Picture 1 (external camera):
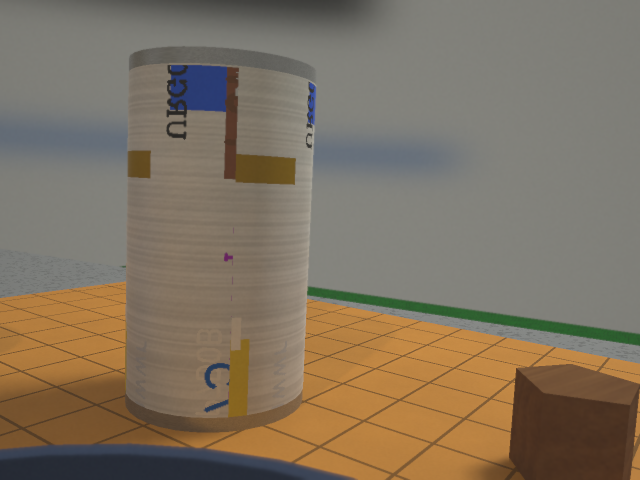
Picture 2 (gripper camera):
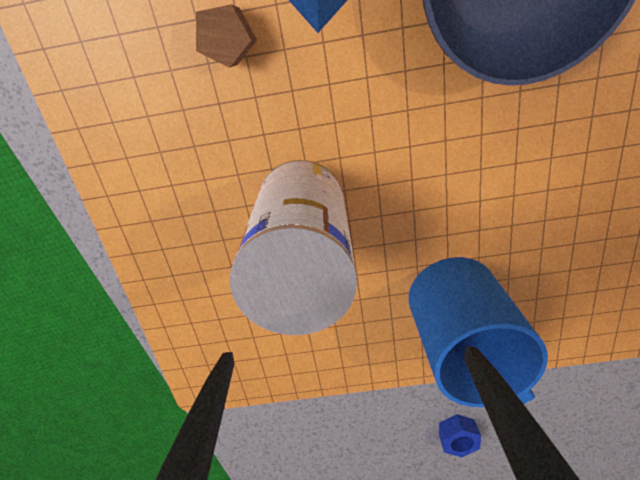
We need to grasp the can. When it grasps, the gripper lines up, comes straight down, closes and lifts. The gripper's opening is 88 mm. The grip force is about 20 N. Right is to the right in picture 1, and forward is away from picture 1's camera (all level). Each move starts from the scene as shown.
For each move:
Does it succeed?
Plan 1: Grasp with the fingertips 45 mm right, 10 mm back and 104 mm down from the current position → No
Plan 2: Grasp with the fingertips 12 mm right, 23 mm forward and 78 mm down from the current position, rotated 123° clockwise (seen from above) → Yes
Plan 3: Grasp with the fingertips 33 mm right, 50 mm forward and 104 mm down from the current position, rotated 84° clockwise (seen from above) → No
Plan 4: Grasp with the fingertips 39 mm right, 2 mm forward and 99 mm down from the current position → No
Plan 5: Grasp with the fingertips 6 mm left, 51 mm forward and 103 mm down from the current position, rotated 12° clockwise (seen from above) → No
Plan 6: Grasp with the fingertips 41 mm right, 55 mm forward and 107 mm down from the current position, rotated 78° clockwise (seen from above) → No
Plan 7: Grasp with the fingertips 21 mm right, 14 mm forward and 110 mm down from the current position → Yes
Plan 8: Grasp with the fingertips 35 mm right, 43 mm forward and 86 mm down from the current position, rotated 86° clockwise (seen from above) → No
